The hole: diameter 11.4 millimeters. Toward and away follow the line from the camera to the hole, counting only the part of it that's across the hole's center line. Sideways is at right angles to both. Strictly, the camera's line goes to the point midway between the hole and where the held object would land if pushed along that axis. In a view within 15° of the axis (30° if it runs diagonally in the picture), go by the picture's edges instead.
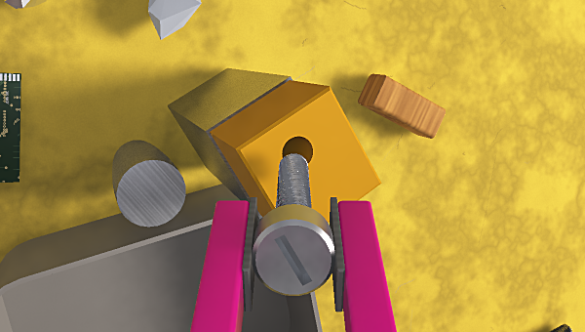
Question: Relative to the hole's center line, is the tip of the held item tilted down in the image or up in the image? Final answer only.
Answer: up
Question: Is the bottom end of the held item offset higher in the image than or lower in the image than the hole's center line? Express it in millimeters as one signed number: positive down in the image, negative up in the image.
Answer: +4.9
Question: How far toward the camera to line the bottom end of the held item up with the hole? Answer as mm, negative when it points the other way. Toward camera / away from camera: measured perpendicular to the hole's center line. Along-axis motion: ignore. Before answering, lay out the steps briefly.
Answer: Tip at (293,167), hole at (297,152)
Gap along the axis ≈ 6.0 mm
Pushed straight in, it lands at (287,163)
Its miss has a component of 4.2 px toward the camera
Scale that way ≈ 2.69 px/mm
Offset = 4.2 / 2.69 = 1.6 mm
Answer: -1.6
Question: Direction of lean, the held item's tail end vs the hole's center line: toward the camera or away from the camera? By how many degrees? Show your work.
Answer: Tip at (293,167)
50 mm back along its center line: (293,236)
If it were straight, that would be at (364,206)
The difference has a component of 43.0 px toward the camera
At about 3.58 px/mm, that's 43.0 / 3.58 = 12.0 mm
Its tail end leans asin(12.0 / 50) = 14° that way, so its tip points away from the camera
Answer: toward, 14°
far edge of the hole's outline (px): (311,159)
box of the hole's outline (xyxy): [282, 136, 312, 169]
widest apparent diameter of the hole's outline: 33 px
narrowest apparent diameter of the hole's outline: 30 px
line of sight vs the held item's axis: 20°
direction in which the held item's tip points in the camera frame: [0.00, -0.23, 0.97]
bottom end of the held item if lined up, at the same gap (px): (304,155)
